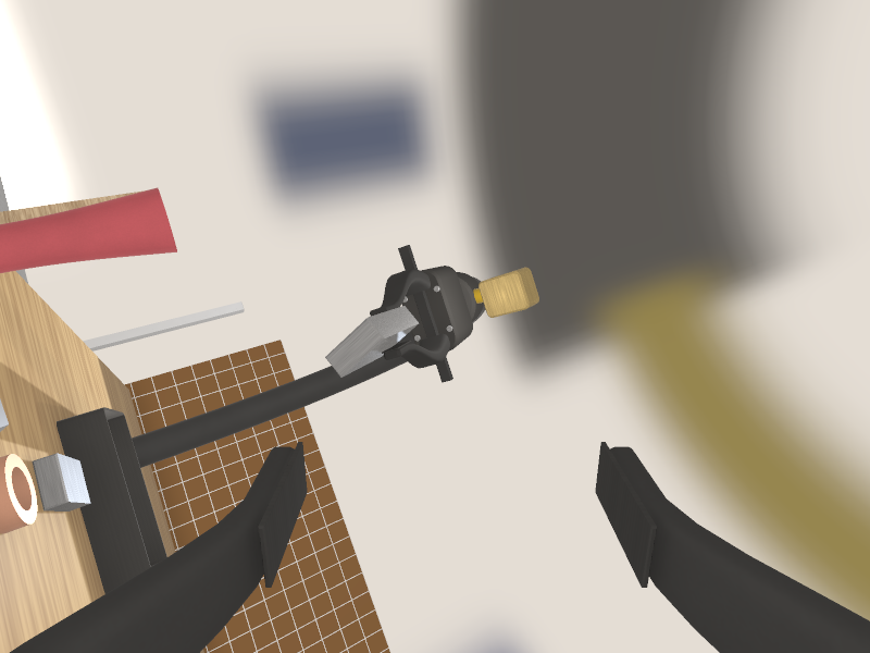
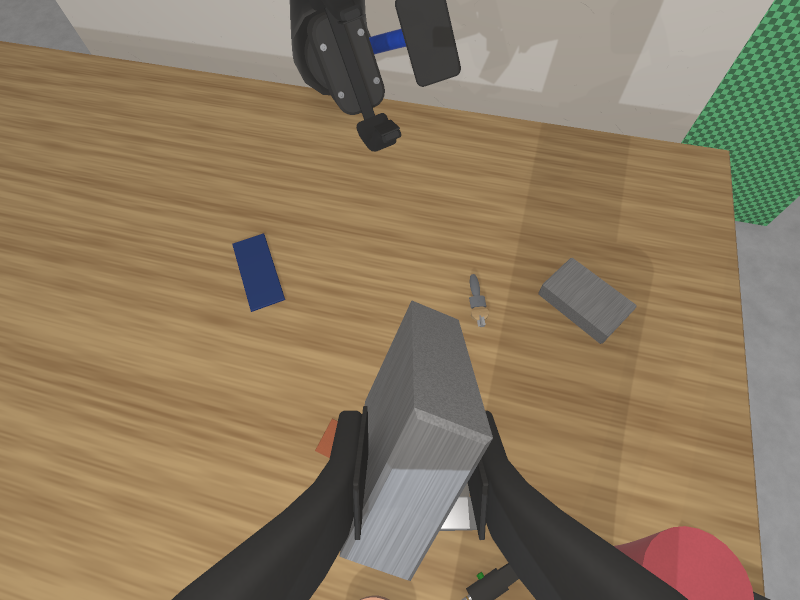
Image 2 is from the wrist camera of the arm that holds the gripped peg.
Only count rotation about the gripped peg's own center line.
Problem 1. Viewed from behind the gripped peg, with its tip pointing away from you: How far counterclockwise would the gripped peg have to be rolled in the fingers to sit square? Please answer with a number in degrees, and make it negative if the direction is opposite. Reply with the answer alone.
23.1
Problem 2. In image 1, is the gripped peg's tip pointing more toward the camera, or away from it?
Toward
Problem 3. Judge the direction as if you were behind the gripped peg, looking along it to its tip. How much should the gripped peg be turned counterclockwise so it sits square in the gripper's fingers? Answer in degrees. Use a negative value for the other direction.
23.1
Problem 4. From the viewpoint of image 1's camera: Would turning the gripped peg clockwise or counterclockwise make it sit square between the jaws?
Clockwise
